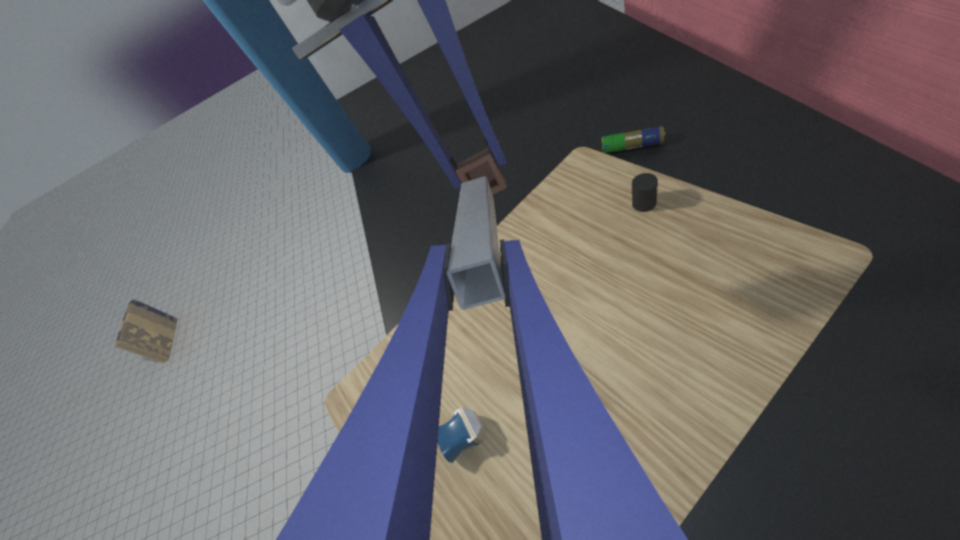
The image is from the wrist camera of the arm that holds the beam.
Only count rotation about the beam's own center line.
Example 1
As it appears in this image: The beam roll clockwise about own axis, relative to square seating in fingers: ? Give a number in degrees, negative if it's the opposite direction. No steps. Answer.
-13
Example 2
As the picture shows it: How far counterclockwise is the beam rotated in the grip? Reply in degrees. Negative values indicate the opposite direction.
13
